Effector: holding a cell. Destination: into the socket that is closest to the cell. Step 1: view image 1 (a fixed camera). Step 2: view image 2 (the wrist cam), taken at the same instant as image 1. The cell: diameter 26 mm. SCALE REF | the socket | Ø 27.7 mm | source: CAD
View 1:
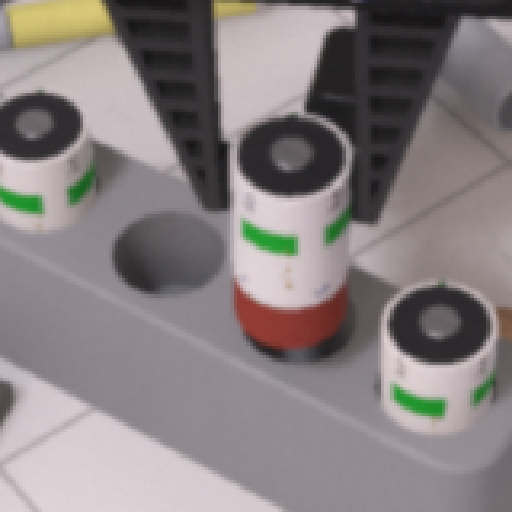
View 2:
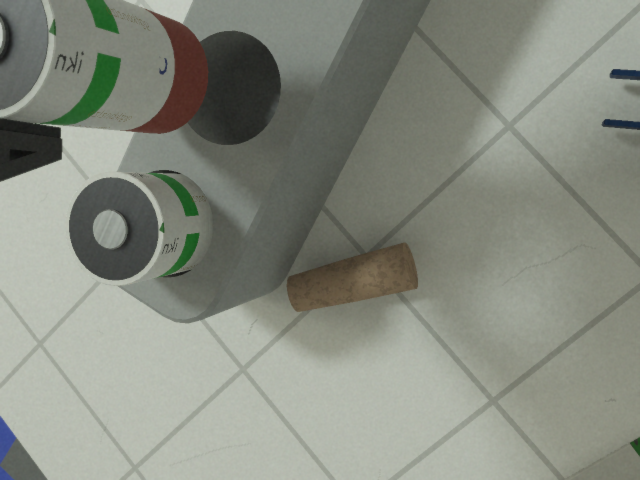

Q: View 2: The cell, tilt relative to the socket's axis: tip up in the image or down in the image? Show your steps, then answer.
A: Tip at [158, 76]
30 mm back along its center line: [70, 56]
If it were straight, that would be at [73, 51]
The difference has a component of 4.8 px down in the image
At about 5.44 px/mm, that's 4.8 / 5.44 = 0.9 mm
Its tail end leans asin(0.9 / 30) = 2° that way, so its tip points up in the image
So: up

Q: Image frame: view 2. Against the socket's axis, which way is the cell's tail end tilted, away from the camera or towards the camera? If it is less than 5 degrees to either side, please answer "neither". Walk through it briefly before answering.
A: If it were straight, the cell would be seen about 32° from end-on
It's seen about 33° from end-on
Its tail end leans 33 - 32 = 1° away from the camera, so its tip points towards the camera
So: neither

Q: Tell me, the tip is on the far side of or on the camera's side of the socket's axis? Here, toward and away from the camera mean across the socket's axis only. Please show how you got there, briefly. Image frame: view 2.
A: View 2: tip at [158, 76], socket at [228, 88]
View 1: tip at [290, 305], socket at [299, 319]
Let g be the gap along the axis, d the offset away from view 2's camera, and s the offset downward in view 2
s ≈ 2.0 mm
In view 2 it looks 15.8 mm out along the axis: 0.44 g + 0.9 d - 0.01 s = 15.8
In view 1 it looks 3.2 mm out along the axis: 0.65 g - 0.7 d - 0.3 s = 3.2
Solving: g = 16.2 mm, d = 9.6 mm
So: far side

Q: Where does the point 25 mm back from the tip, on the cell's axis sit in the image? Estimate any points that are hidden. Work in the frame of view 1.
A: [290, 233]

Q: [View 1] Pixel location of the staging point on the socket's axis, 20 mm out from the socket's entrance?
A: [298, 262]

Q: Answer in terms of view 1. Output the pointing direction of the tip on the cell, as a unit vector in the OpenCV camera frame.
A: [0.01, 0.57, 0.82]

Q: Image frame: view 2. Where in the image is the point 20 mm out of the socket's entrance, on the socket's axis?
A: [188, 76]

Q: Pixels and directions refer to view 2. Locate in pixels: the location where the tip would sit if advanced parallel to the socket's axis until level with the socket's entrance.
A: [192, 86]

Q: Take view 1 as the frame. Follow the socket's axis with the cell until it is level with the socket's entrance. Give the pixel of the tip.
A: [291, 350]

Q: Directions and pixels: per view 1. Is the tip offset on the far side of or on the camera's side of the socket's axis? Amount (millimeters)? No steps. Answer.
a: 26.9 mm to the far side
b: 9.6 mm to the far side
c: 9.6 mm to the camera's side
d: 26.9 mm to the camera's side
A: c
